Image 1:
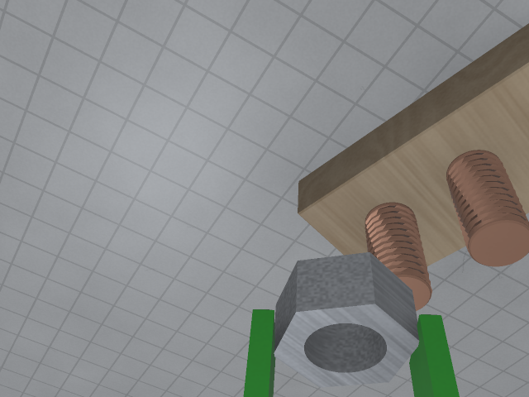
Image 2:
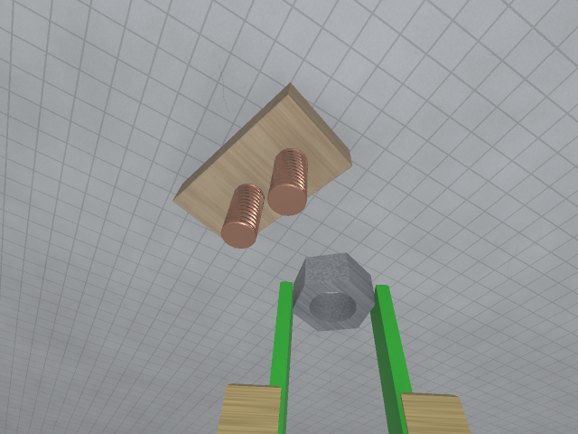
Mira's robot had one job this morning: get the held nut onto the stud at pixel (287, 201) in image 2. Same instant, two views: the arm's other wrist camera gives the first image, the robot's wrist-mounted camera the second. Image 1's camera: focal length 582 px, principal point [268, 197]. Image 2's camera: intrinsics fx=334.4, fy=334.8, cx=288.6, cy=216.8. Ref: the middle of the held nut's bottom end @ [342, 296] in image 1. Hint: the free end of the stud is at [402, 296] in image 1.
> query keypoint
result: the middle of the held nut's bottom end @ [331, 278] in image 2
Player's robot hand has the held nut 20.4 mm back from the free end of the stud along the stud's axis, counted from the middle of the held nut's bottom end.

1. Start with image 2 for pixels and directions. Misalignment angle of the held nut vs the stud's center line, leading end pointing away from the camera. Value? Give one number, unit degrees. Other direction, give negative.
+2
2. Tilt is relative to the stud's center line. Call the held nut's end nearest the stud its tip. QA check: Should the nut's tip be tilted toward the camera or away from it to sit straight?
The tip should be tilted 2° toward the camera.
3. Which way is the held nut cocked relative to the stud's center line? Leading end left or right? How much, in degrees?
0°
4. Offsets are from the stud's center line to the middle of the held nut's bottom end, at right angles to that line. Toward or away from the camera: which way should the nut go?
Toward the camera
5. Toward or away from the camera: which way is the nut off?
Away from the camera
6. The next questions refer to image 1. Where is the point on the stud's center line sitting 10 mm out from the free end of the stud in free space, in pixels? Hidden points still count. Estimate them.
[406, 326]
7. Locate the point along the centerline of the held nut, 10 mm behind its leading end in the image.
[344, 334]
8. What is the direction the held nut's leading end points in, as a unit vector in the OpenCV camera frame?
[0.06, -0.64, 0.76]
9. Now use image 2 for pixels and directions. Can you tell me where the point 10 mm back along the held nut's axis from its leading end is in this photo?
[332, 299]
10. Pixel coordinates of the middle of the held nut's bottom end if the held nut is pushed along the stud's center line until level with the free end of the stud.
[329, 242]
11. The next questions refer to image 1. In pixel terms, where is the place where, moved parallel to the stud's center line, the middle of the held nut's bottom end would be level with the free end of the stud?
[339, 233]
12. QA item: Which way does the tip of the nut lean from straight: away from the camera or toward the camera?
The tip leans 2° toward the camera.
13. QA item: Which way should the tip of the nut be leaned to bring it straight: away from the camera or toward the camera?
The tip should be leaned 2° away from the camera.
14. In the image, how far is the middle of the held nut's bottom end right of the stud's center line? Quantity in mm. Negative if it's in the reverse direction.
-13.9
